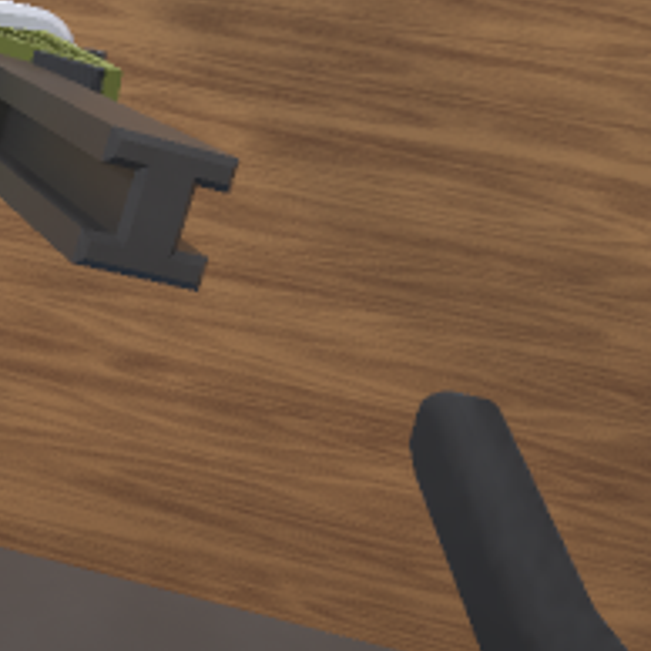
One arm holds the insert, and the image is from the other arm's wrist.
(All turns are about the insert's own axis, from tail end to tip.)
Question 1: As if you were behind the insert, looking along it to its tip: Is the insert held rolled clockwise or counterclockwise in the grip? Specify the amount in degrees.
counterclockwise, 8°
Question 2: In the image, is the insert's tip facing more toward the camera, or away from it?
toward
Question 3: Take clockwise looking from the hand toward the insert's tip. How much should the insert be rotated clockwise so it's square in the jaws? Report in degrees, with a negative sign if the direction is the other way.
8
